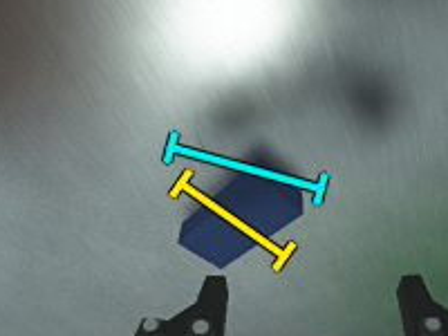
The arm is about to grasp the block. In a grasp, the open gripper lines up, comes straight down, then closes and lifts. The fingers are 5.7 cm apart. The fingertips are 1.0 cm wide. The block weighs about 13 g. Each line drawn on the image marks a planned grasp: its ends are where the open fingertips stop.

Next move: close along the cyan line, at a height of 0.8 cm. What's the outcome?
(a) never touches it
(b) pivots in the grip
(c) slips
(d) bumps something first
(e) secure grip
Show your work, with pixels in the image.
Open fingertips: (170, 147) and (320, 188)
Way in: clear.
The fingers overlap it by 0.4 cm from their tips.
They meet a corner or a slope.
That's too steep for friction to hold.
Answer: c
